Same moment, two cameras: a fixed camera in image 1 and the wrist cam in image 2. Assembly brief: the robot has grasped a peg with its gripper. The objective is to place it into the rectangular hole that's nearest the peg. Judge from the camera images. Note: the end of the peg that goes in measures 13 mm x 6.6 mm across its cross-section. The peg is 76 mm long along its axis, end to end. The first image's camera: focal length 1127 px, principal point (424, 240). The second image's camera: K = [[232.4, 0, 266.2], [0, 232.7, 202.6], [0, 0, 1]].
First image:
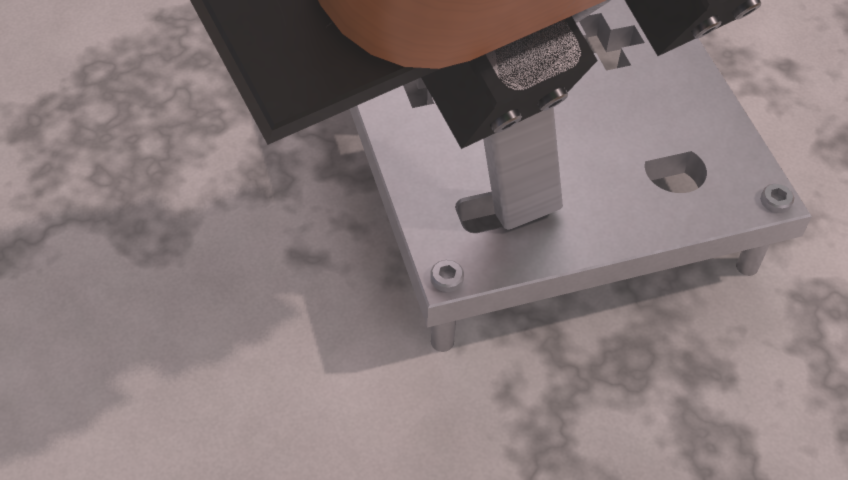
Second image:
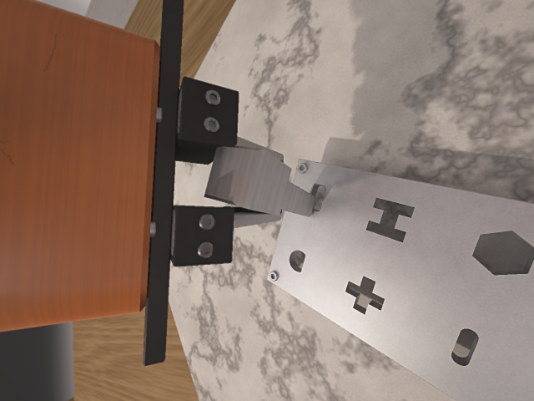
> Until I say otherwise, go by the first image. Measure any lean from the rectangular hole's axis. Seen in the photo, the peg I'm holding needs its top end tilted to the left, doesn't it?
No
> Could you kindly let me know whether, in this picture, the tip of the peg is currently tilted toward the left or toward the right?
The tip is tilted toward the right.
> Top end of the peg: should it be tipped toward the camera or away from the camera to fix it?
toward
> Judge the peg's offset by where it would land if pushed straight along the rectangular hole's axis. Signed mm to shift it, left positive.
6.6 mm
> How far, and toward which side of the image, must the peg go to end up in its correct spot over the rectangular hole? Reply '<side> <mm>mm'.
left 6.6mm
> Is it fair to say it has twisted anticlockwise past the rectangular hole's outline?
Yes
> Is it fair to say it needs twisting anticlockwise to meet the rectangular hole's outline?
No
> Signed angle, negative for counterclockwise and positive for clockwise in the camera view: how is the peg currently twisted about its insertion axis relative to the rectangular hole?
-5°
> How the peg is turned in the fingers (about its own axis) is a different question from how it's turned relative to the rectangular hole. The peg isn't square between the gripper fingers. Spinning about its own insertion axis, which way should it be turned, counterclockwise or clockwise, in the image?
counterclockwise
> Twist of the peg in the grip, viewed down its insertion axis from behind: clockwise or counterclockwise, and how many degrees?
Clockwise 11°
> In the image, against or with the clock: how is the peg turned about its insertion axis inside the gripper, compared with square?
with the clock
